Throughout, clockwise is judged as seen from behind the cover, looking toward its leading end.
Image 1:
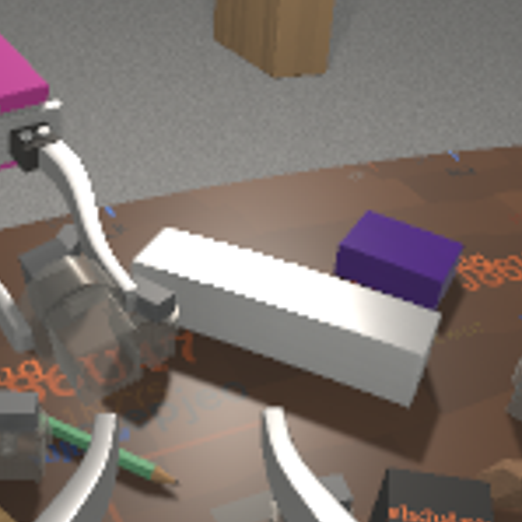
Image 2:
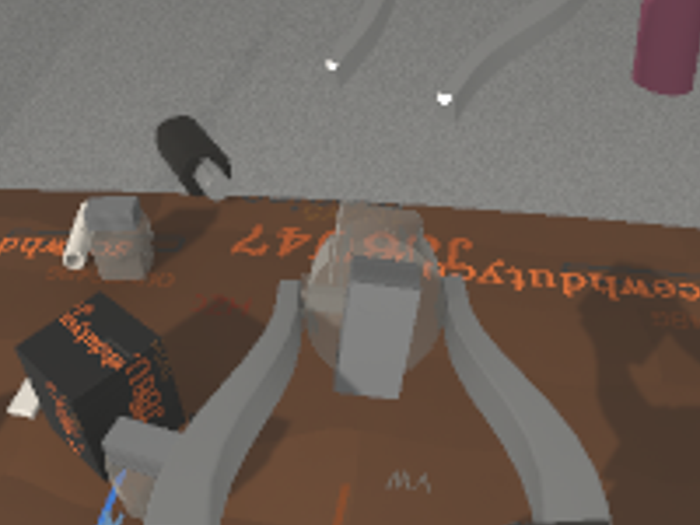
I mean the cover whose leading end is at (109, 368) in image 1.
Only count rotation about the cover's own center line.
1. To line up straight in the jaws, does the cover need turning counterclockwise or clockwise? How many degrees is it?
10 degrees counterclockwise
